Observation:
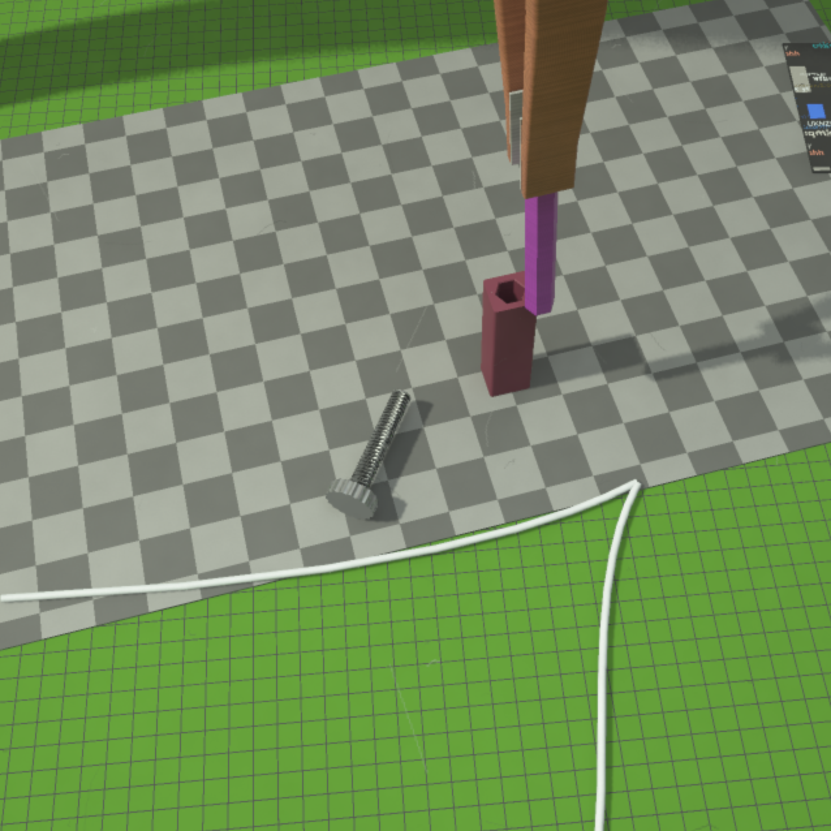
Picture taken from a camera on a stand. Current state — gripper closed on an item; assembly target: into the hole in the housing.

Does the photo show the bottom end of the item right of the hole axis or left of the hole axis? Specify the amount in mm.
Right, 13 mm
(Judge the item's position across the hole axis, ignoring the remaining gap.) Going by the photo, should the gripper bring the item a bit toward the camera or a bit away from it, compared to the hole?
A bit away from the camera, 11 mm.
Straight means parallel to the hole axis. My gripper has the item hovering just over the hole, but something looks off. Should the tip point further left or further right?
Further left.
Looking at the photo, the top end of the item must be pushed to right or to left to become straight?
right
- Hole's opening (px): [510, 291]
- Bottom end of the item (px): [539, 303]
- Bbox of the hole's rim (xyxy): [496, 279, 524, 302]
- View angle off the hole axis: 38 degrees
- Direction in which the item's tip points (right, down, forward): [0.07, 0.50, 0.87]
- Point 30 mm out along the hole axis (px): [513, 247]
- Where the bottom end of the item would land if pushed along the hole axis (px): [538, 312]
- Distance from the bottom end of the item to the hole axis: 17 mm
